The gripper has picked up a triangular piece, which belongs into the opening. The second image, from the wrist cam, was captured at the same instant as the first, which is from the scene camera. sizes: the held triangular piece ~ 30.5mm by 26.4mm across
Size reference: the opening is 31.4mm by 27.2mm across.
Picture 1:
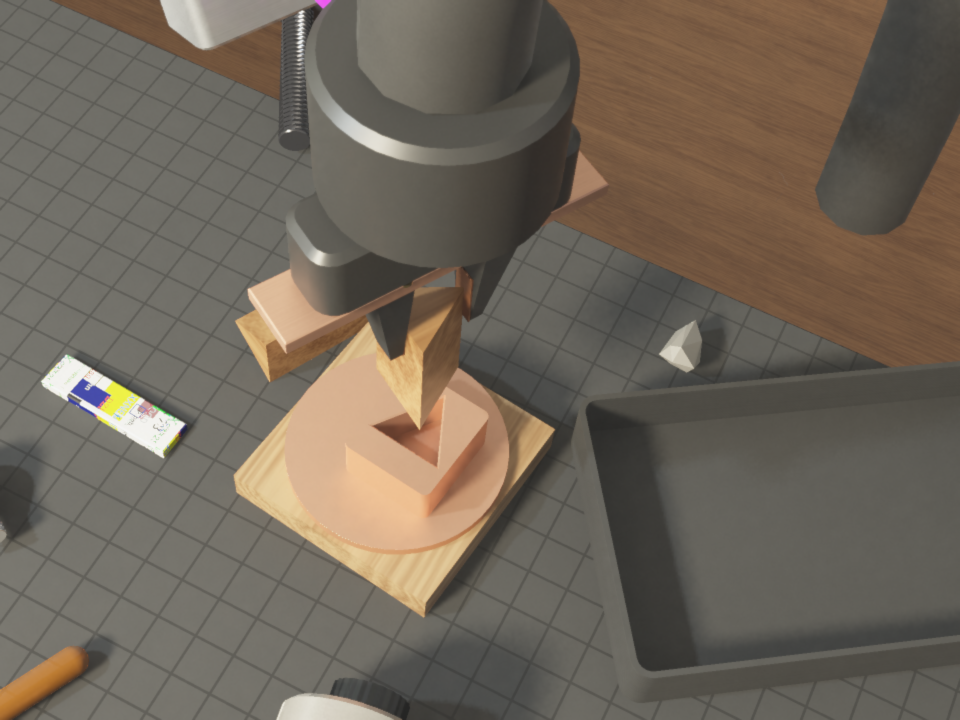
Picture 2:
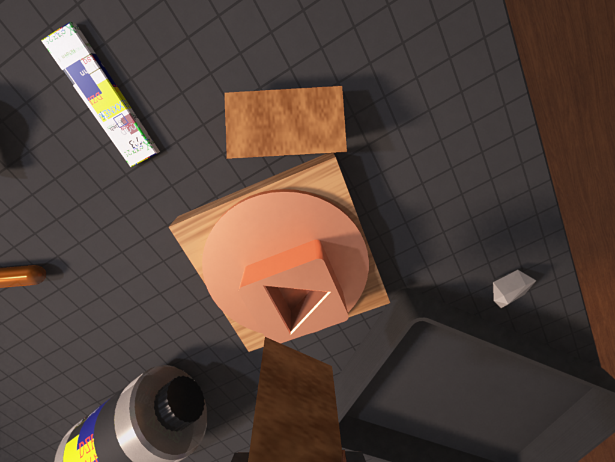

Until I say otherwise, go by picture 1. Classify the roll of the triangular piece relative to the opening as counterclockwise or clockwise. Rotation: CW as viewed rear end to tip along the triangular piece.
clockwise
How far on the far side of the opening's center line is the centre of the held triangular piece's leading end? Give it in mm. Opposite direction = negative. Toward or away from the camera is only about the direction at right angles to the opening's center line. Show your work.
Picture 1: tip at (418, 388), opening at (417, 429)
Picture 2: tip at (288, 366), opening at (294, 304)
Let g be the gap along the axis, d the offset away from picture 1's camera, and s the offset to the right in picture 1
s ≈ -0.8 mm
In picture 1 it looks 15.2 mm out along the axis: 0.48 g + 0.88 d = 15.2
In picture 2 it looks 24.2 mm out along the axis: 0.59 g - 0.66 d + 0.45 s = 24.2
Solving: g = 37.9 mm, d = -3.4 mm
Final answer: -3.4
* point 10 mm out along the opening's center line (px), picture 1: (418, 416)
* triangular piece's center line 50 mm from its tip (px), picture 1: (421, 313)
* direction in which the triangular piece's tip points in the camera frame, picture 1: [-0.06, 0.52, 0.85]
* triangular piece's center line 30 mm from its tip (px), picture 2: (285, 438)
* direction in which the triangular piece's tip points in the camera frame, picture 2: [-0.01, -0.41, 0.91]
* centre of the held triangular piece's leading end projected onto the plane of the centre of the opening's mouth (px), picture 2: (289, 308)
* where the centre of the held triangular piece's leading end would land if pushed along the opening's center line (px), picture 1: (415, 436)
